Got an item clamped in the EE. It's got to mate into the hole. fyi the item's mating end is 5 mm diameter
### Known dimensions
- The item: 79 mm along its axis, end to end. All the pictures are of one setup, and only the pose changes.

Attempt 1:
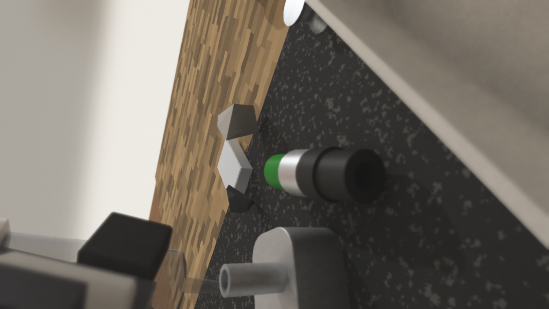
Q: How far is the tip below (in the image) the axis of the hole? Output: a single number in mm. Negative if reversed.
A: 1.9
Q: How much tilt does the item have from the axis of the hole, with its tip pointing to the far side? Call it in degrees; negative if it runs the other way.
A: 6
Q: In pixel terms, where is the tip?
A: (217, 286)
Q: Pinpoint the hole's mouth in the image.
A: (224, 280)
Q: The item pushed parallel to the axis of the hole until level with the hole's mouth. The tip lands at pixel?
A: (222, 286)
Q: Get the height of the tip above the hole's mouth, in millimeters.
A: 1.9

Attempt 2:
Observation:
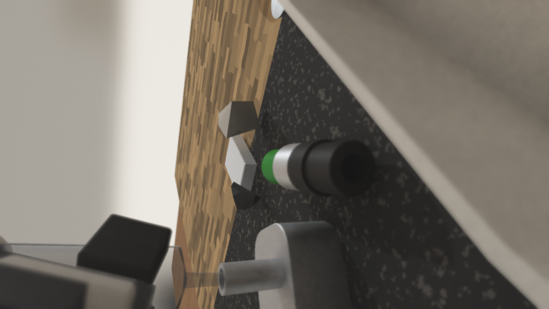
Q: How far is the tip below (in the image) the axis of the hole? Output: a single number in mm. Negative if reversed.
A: -0.1
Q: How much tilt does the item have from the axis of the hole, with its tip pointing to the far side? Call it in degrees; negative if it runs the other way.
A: 5
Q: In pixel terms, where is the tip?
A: (221, 279)
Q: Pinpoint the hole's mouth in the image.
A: (221, 279)
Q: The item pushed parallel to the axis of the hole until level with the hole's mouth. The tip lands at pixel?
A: (223, 278)
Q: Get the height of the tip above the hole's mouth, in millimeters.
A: 1.0

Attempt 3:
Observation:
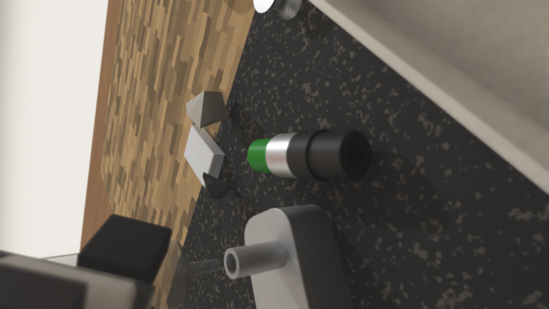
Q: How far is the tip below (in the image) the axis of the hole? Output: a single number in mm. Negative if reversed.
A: -0.6
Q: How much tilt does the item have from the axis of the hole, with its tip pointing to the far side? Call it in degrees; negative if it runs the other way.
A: 0
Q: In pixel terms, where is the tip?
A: (217, 264)
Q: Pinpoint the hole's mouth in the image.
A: (231, 263)
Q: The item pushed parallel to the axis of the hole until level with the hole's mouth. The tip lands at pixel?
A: (230, 262)
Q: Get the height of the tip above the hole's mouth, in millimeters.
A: 5.3

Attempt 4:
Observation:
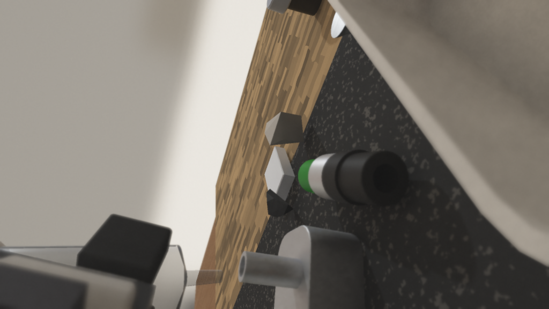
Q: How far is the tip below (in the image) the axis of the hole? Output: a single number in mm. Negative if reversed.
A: 4.3
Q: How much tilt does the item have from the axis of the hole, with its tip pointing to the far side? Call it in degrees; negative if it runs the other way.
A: 9
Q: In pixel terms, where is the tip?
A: (221, 276)
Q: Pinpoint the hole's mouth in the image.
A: (242, 266)
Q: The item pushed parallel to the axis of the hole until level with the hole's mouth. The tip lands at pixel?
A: (243, 279)
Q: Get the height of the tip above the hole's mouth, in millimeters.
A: 8.0

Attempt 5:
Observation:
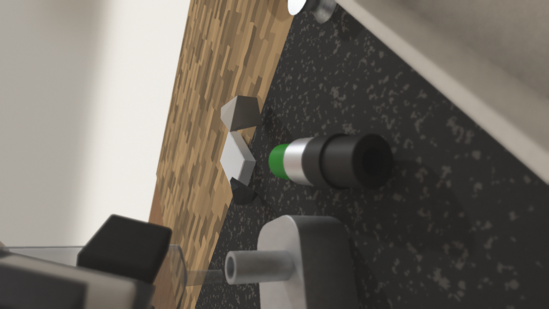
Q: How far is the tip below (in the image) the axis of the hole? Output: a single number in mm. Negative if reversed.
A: 2.7
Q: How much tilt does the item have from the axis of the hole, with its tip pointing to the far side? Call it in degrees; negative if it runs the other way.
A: 0
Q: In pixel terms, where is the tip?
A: (221, 276)
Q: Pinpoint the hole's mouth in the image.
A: (230, 267)
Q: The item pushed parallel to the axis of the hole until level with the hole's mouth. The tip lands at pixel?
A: (228, 275)
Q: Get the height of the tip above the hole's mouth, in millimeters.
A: 2.6
